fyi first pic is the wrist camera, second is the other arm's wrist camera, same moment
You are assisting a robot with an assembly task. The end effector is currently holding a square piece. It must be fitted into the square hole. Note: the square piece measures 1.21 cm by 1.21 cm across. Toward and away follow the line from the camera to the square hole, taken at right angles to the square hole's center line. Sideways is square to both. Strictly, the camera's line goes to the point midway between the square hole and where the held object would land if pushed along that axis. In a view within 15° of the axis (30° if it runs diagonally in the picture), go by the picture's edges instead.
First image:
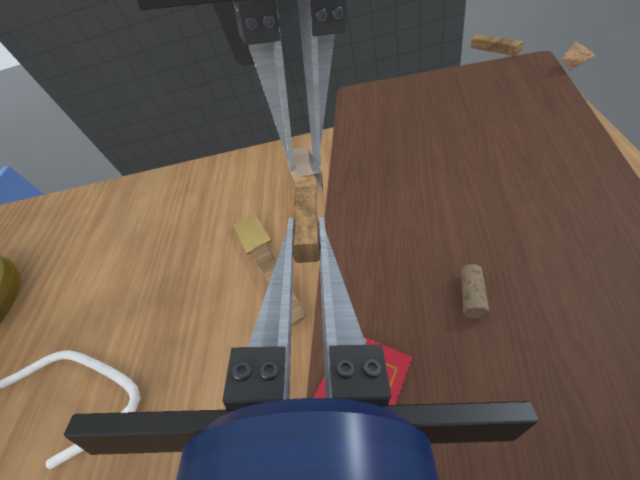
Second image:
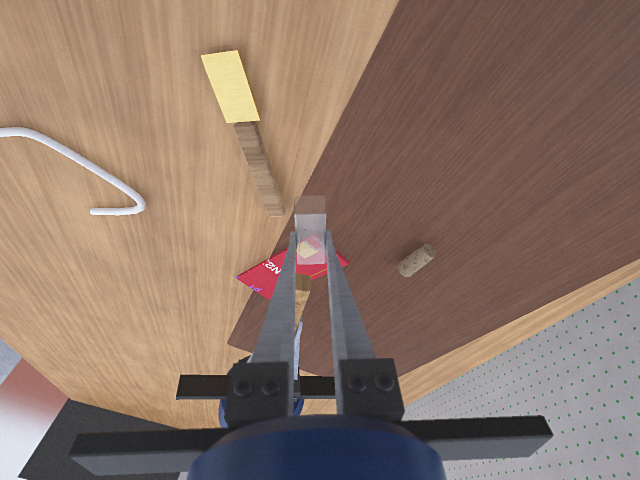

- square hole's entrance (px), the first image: (311, 183)
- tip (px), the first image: (305, 185)
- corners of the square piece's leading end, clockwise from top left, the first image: (294, 177), (315, 176), (316, 193), (296, 195)
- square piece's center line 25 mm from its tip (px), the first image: (306, 212)
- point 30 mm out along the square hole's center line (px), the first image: (325, 211)
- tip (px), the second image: (300, 282)
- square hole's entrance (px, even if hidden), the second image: (311, 254)
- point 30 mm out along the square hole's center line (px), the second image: (311, 289)
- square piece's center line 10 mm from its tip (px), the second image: (296, 293)
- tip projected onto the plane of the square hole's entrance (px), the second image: (299, 265)
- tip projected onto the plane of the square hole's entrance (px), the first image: (300, 174)

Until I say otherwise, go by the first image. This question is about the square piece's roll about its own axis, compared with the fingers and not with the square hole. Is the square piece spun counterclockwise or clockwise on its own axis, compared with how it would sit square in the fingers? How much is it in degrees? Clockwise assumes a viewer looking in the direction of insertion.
counterclockwise, 5°

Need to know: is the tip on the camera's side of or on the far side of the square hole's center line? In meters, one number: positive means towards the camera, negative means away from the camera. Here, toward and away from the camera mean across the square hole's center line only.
0.010

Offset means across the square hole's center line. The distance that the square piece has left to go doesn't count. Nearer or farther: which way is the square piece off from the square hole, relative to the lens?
Nearer

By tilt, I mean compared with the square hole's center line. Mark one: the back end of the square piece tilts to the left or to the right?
left

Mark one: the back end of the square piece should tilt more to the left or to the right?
right

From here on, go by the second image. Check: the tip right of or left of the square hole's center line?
left

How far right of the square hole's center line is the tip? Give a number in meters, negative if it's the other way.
-0.007
